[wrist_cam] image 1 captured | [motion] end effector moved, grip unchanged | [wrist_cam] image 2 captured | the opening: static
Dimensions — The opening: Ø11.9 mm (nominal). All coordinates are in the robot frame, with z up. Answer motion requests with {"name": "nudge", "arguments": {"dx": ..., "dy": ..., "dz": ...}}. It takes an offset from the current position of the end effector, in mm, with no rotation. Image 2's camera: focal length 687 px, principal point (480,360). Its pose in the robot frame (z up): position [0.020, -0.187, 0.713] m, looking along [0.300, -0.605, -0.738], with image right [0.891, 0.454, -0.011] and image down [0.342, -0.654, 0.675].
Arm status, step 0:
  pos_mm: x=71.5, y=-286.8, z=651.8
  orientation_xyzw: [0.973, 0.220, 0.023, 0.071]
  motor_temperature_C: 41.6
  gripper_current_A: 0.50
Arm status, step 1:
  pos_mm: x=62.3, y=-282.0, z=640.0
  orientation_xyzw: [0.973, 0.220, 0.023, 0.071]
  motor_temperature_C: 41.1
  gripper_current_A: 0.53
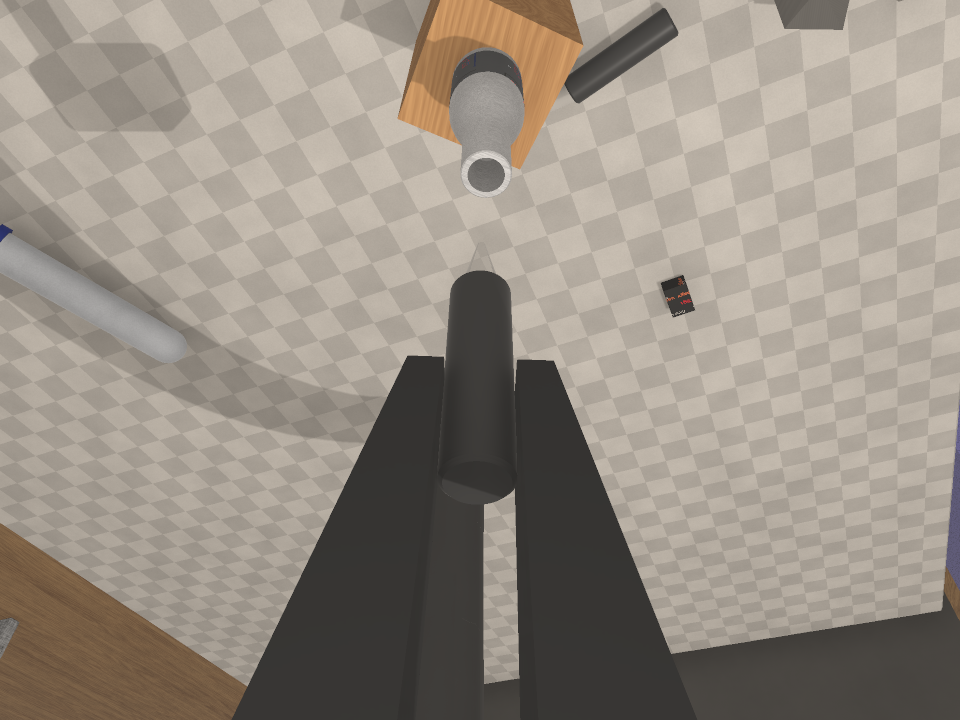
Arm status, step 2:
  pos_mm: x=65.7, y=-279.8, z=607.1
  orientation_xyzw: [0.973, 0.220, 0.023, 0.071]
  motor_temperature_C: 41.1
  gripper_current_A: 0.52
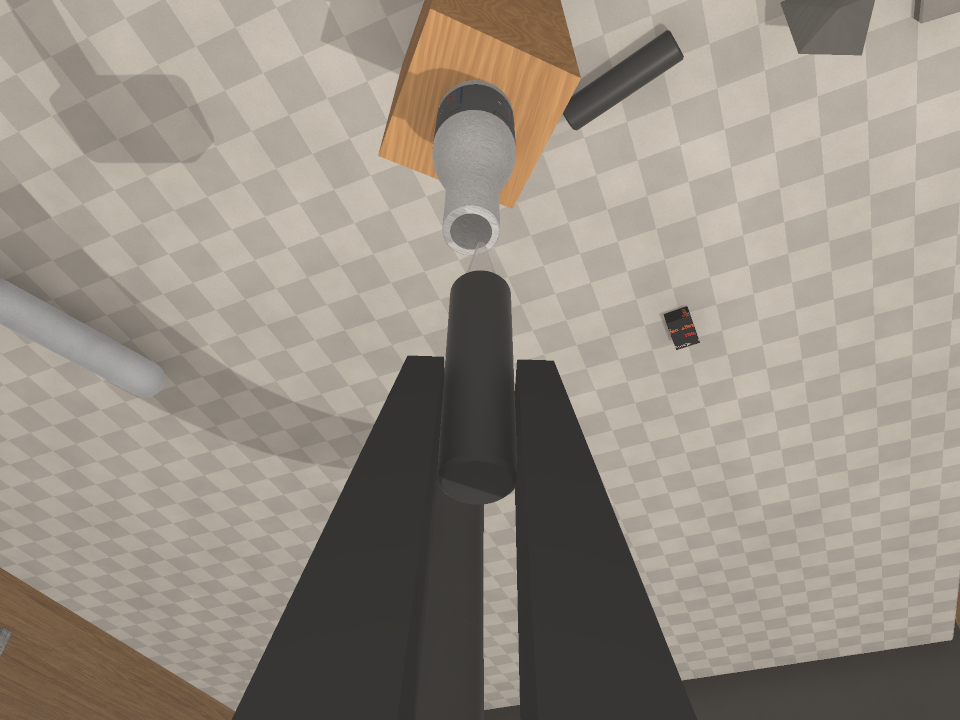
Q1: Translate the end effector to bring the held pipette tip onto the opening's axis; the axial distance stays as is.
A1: {"name": "nudge", "arguments": {"dx": -2.7, "dy": -1.2, "dz": 0.0}}
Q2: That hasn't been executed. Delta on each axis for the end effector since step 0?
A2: x=-5.8, y=7.0, z=-44.7
